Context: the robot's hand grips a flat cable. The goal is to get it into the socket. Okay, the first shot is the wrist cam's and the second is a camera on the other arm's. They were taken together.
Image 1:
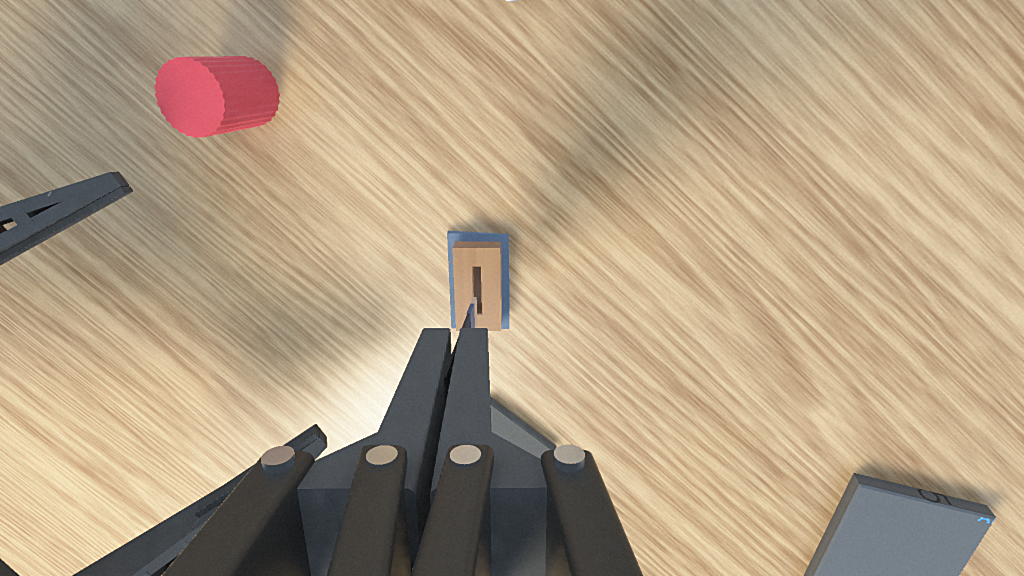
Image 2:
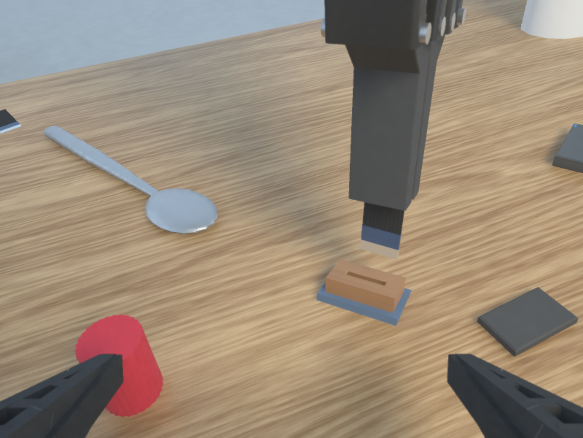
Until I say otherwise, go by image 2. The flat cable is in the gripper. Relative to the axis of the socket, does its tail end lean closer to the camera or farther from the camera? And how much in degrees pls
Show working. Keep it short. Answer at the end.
If it were straight, the flat cable would be seen about 57° from end-on
It's seen about 52° from end-on
Its tail end leans 57 - 52 = 5° closer to the camera, so its tip points farther from the camera
Final answer: closer, 5°
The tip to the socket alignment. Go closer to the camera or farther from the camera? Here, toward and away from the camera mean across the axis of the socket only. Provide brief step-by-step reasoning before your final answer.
Image 2: tip at (378, 253), socket at (365, 277)
Image 1: tip at (475, 319), socket at (477, 290)
Let g be the gap along the axis, d the offset away from image 2's camera, and s the offset to the right in image 2
s ≈ 3.7 mm
In image 2 it looks 8.7 mm out along the axis: 0.81 g + 0.59 d - 0.01 s = 8.7
In image 1 it looks 1.1 mm across the axis (right is positive): 0.87 d + 0.49 s = 1.1
Solving: g = 11.4 mm, d = -0.8 mm
Final answer: farther
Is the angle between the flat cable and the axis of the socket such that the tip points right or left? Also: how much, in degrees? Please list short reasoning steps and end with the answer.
Tip at (378, 253)
10 mm back along its center line: (381, 229)
If it were straight, that would be at (381, 228)
The difference has a component of 0.3 px right
At about 3.07 px/mm, that's 0.3 / 3.07 = 0.1 mm
Its tail end leans asin(0.1 / 10) = 1° that way, so its tip points left
Final answer: left, 1°
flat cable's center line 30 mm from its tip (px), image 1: (454, 379)
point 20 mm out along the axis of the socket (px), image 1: (471, 320)
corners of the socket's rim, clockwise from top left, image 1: (472, 266), (480, 266), (481, 313), (474, 313)
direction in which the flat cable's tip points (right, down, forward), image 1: [0.10, -0.40, 0.91]
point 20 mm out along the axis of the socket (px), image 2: (369, 229)
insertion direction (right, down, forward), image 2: [0.01, 0.87, 0.49]
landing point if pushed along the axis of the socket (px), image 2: (376, 280)
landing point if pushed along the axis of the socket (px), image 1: (478, 302)
